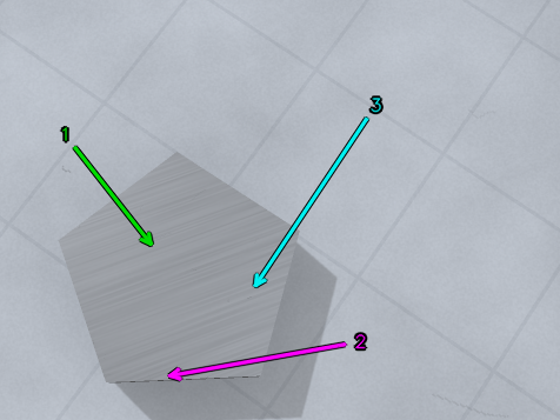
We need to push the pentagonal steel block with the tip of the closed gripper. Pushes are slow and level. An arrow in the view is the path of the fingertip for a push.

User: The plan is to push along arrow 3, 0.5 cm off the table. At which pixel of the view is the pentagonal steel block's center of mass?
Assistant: (182, 278)

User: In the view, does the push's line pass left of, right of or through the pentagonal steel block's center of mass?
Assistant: Right of it

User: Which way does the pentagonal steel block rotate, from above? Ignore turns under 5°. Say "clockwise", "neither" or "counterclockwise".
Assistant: clockwise
